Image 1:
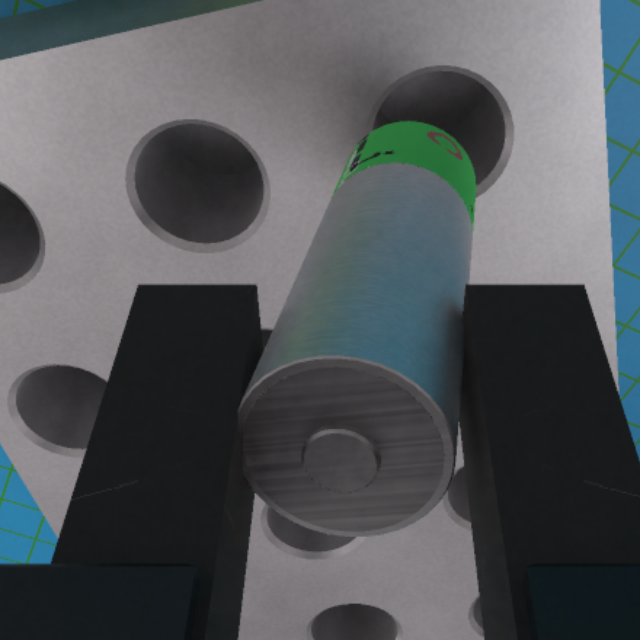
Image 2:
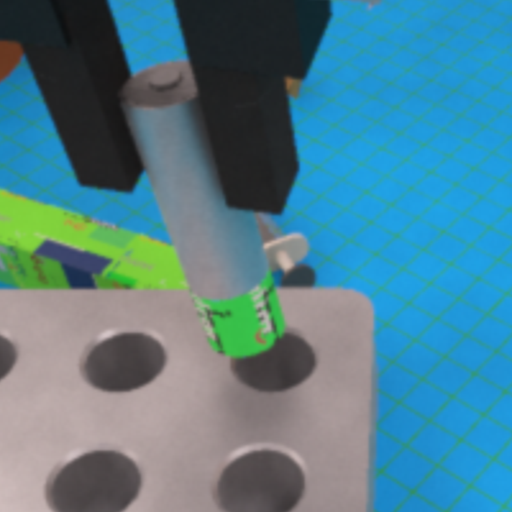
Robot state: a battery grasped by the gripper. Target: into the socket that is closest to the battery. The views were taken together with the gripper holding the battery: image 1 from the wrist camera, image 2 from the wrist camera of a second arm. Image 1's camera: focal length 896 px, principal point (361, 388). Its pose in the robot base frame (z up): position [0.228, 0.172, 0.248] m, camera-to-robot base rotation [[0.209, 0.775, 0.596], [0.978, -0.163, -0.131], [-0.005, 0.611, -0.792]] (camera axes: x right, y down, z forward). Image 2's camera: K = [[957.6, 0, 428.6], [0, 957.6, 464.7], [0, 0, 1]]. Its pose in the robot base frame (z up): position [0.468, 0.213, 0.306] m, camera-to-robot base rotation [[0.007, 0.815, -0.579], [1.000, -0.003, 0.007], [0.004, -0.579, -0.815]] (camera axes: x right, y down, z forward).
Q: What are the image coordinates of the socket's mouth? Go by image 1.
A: (439, 141)
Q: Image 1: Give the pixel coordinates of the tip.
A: (409, 187)
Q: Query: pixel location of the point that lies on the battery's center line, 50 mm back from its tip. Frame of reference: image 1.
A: (369, 346)
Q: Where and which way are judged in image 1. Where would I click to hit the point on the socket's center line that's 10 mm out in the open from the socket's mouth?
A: (443, 165)
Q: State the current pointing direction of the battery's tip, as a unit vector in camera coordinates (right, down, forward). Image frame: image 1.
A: [0.13, -0.54, 0.83]
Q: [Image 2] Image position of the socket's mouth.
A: (274, 358)
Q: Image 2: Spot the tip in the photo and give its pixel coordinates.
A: (246, 331)
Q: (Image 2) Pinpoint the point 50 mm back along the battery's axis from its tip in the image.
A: (193, 165)
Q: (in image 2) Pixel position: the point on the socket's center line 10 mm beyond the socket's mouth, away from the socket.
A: (269, 333)
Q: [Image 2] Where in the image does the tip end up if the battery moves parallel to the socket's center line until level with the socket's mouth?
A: (253, 361)
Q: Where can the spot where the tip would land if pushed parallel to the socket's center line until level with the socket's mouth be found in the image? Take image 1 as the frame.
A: (406, 155)
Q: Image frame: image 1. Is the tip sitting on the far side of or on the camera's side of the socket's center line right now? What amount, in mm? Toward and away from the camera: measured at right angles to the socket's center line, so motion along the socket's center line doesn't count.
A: Far side, 1.7 mm
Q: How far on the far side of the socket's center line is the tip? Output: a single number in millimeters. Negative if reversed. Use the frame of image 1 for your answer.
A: 1.7
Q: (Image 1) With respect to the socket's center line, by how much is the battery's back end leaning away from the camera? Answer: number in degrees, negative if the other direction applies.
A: -6
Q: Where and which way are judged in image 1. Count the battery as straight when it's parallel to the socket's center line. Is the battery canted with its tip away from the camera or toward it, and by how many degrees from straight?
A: Tip away from the camera, 6°
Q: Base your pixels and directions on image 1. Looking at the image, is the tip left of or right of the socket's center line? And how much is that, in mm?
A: Left, 5.7 mm
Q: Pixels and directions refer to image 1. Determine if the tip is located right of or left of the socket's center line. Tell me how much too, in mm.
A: Left, 5.7 mm
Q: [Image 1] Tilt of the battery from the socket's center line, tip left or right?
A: Right
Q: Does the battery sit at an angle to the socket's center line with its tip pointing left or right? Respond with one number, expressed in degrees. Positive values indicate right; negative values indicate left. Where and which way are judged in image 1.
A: 7
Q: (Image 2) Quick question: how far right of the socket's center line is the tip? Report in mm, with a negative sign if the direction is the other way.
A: -5.9
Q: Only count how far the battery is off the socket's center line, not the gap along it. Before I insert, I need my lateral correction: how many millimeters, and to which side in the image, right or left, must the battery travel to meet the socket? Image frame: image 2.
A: 5.9 mm, right
